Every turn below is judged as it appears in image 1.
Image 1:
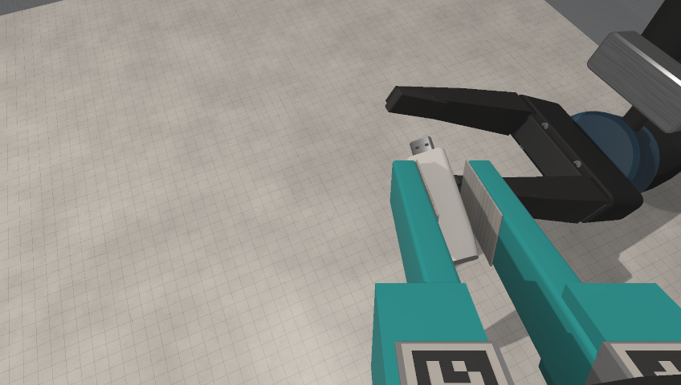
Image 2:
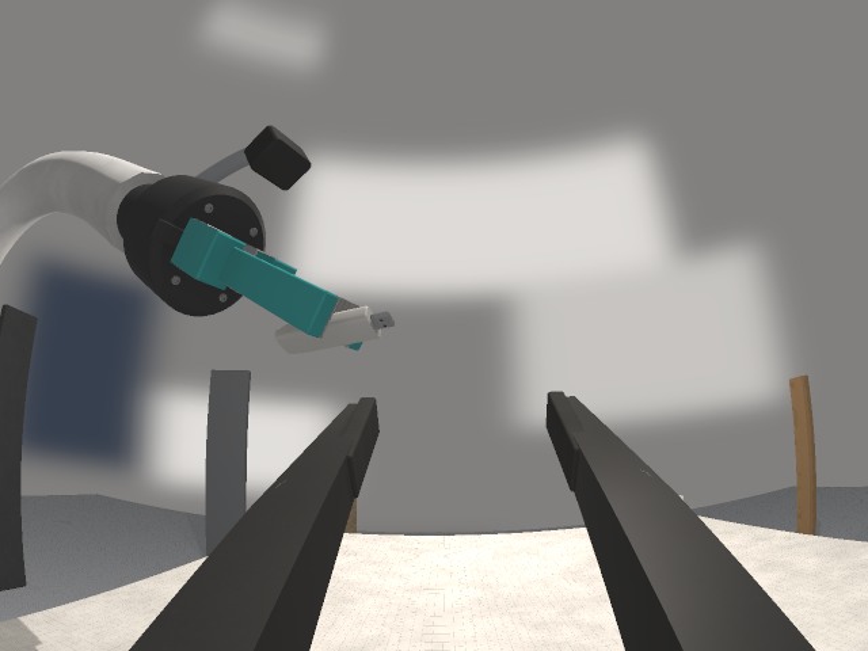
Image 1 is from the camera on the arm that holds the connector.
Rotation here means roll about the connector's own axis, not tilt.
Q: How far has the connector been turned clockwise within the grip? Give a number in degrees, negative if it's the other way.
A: -19
